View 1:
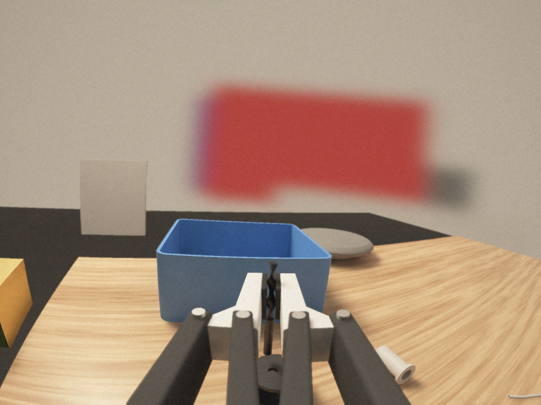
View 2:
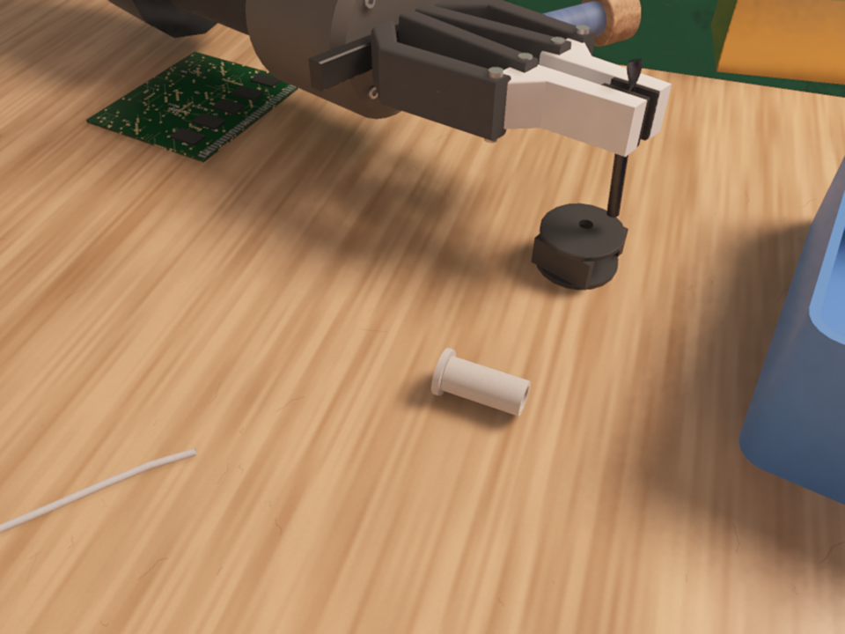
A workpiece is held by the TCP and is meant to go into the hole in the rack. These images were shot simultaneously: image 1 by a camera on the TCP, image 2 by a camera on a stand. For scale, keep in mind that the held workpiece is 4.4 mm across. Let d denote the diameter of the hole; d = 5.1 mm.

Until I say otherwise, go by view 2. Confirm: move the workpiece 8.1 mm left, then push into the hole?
Not yet. Tilt the workpiece's top 4 deg right and 4 deg towards the camera, pivoting on its lower end. Then make that move, and slide it straight in.
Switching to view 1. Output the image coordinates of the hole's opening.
(272, 371)
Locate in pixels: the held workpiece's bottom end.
(267, 353)
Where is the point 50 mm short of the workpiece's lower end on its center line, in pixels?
(272, 270)
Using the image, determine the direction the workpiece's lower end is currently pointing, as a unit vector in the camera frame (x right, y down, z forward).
[-0.05, 0.97, 0.22]
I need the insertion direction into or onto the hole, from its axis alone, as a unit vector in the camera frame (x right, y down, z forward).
[-0.08, 0.99, 0.13]
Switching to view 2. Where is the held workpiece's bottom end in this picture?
(612, 214)
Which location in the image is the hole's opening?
(586, 224)
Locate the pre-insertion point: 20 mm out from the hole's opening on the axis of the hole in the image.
(595, 176)
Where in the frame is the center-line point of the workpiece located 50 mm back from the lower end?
(633, 72)
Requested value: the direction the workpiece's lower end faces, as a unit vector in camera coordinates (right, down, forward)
[0.05, 0.75, 0.66]
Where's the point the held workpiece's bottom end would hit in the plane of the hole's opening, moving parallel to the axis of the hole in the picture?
(609, 228)
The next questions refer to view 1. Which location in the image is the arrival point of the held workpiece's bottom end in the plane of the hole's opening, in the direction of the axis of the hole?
(266, 361)
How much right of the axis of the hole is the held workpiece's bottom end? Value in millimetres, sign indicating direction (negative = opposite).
-3.8
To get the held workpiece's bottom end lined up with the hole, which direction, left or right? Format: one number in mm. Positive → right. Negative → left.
3.8
